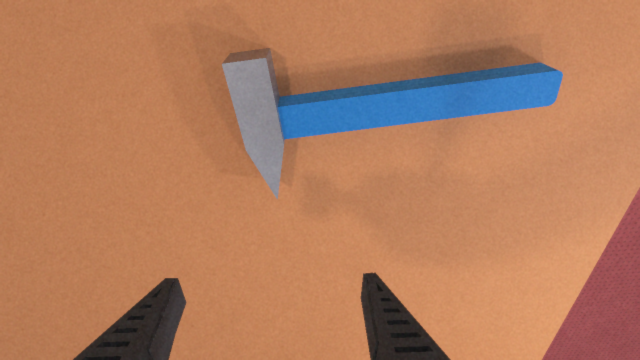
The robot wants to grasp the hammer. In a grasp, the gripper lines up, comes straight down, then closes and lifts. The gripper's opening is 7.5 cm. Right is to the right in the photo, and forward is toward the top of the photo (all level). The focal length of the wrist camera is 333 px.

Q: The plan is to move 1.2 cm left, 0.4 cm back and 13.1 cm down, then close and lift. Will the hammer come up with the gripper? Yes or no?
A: Yes
